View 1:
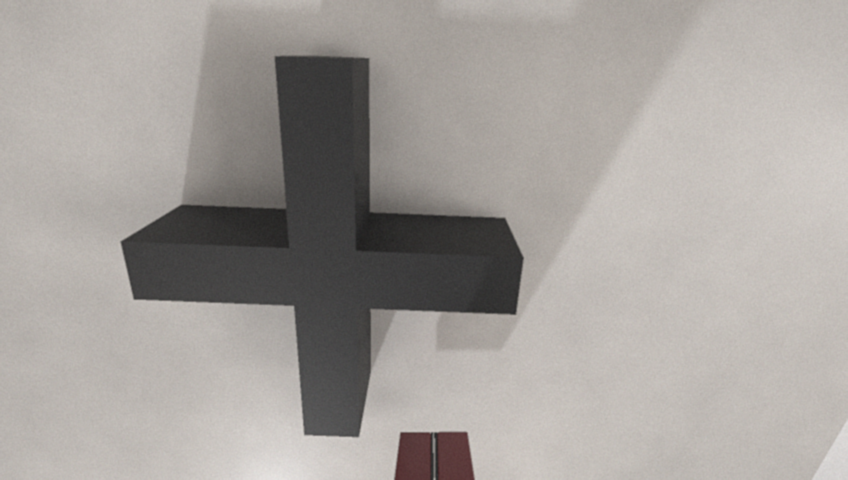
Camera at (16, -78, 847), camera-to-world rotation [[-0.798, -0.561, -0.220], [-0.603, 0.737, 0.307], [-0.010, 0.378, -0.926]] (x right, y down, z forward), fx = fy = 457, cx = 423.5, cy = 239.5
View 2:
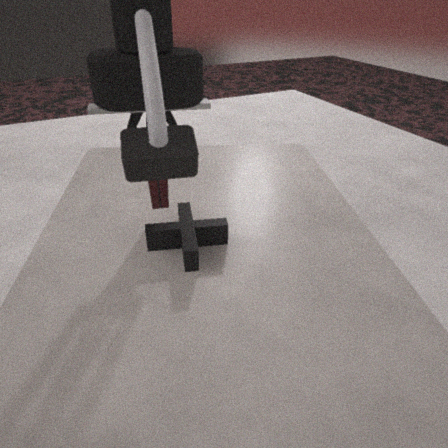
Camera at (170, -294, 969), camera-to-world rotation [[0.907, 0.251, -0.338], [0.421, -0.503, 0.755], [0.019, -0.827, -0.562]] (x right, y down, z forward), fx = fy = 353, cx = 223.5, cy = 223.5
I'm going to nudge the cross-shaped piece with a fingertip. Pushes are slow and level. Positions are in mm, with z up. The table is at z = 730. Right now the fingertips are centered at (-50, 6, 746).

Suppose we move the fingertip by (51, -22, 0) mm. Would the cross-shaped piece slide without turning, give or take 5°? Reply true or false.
false
